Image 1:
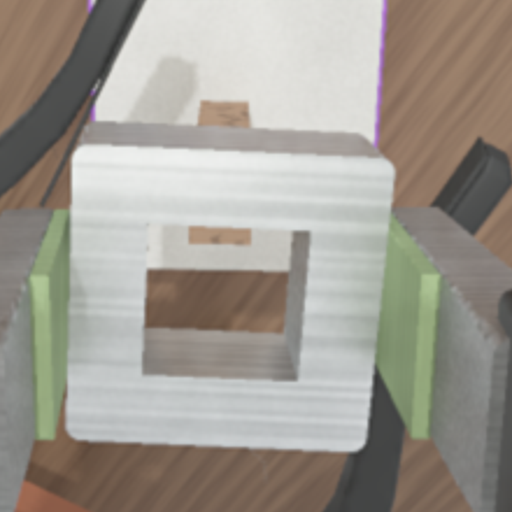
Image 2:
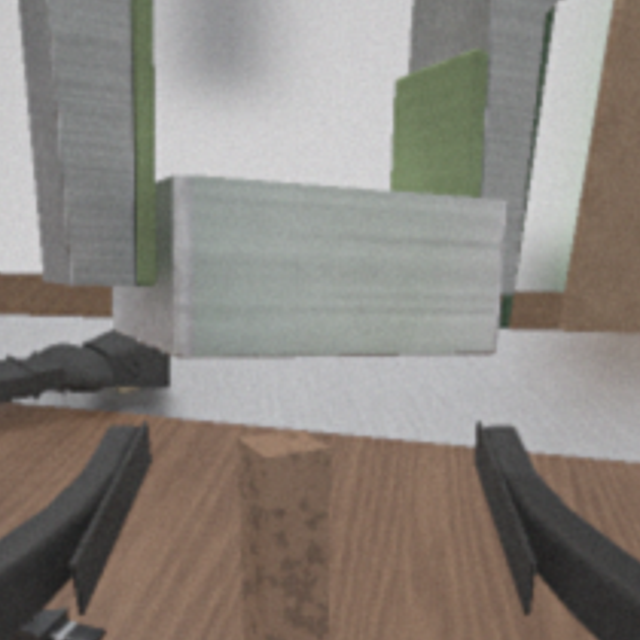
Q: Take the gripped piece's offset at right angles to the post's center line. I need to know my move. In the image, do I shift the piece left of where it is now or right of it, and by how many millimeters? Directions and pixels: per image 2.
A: Left of it, 1 mm

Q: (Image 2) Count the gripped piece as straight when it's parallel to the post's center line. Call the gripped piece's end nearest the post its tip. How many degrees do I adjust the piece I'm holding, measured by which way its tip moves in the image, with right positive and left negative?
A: 2°

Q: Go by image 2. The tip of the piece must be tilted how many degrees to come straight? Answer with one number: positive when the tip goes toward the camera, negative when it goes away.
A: -5°

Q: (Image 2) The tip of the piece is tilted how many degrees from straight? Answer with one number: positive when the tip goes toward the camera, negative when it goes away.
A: +5°

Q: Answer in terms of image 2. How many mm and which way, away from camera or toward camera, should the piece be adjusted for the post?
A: 2 mm away from the camera.

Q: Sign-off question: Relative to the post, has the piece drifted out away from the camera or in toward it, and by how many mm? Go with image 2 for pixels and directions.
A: In toward the camera, 2 mm
